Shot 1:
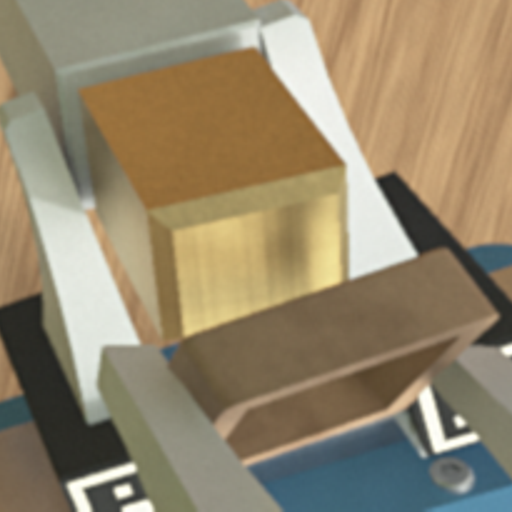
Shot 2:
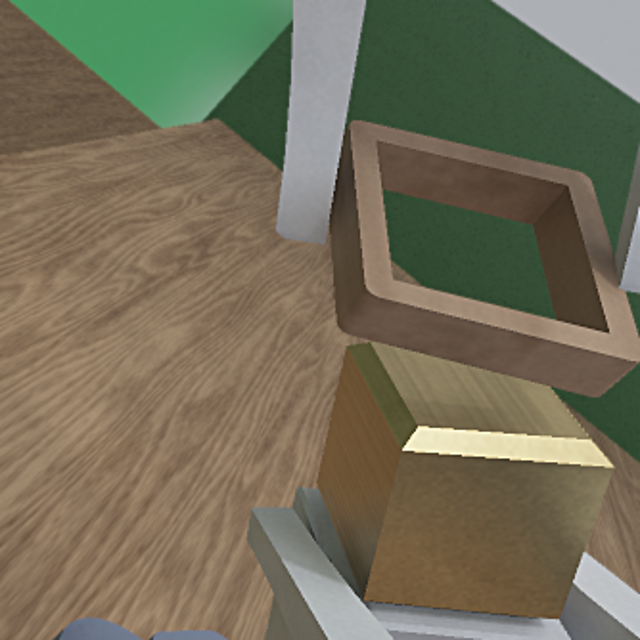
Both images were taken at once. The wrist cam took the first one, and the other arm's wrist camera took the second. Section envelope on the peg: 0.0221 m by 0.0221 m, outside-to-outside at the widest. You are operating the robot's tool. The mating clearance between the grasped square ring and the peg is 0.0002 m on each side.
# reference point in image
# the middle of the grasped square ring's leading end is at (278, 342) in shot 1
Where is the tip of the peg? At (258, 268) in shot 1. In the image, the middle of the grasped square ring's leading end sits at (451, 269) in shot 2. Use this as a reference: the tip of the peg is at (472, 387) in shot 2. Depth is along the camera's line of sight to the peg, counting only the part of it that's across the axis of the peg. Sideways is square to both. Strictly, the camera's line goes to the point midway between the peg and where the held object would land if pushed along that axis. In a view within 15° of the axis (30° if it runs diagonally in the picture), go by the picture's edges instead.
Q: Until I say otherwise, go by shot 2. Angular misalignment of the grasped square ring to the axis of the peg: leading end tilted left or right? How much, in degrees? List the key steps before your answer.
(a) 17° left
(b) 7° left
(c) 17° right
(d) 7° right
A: Leading end at (451, 269)
10 mm back along its center line: (497, 215)
If it were straight, that would be at (471, 193)
The difference has a component of 30.9 px right
At about 10.23 px/mm, that's 30.9 / 10.23 = 3.0 mm
Its rear end leans asin(3.0 / 10) = 17° that way, so its leading end points left
Answer: a

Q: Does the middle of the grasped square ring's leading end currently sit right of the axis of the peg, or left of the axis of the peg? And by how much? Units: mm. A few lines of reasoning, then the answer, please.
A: Leading end at (451, 269), peg at (472, 387)
Gap along the axis ≈ 13.6 mm
Pushed straight on, it lands at (426, 366)
Its miss has a component of 50.1 px left
Scale that way ≈ 9.54 px/mm
Offset = 50.1 / 9.54 = 5.3 mm
Answer: Left, 5.3 mm

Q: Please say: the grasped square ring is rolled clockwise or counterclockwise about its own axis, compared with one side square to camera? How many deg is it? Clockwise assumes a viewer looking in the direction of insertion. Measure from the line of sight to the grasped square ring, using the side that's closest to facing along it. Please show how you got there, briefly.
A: Across its leading end, its midline runs from (329, 239) to (576, 300)
Square to the camera, that would run from (343, 200) to (570, 346)
So it's rolled about 31° counterclockwise
Answer: Counterclockwise, 31°

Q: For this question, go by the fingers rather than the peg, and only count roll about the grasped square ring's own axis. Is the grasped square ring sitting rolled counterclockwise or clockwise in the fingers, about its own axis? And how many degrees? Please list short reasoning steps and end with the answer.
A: Across its leading end, its midline runs from (329, 239) to (576, 300)
Square in the fingers, that would run from (329, 227) to (578, 314)
So it's rolled about 9° counterclockwise
Answer: Counterclockwise, 9°

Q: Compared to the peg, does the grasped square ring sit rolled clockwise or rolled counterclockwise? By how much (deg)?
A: Clockwise, 6°

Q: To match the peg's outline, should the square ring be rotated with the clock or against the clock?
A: against

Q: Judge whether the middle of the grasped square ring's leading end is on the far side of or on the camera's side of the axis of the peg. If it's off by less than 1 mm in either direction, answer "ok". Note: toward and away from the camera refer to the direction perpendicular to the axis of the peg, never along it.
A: Far side

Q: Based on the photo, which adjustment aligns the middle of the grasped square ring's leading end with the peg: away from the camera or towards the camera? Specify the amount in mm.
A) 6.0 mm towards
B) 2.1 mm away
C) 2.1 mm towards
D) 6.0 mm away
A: C

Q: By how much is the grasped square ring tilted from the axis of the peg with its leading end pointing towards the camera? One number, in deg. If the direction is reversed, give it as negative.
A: -17

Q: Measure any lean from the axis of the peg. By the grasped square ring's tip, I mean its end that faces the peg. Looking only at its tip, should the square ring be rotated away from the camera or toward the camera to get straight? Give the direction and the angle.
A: Toward the camera, 17°
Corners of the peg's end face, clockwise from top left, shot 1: (172, 231), (338, 193), (341, 304), (184, 338)
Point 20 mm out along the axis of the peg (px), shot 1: (347, 408)
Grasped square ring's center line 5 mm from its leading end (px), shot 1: (307, 387)
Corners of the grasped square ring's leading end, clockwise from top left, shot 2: (323, 158), (553, 213), (603, 402), (335, 333)
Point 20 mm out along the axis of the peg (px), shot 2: (514, 239)
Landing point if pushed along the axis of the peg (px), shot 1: (222, 251)

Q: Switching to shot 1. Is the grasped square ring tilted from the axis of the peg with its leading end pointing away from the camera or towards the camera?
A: Towards
